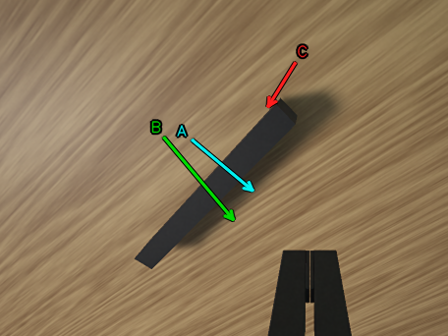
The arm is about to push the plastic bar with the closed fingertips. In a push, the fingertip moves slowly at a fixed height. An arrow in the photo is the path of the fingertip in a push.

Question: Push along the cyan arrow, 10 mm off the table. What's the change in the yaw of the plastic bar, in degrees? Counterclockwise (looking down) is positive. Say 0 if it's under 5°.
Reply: -27
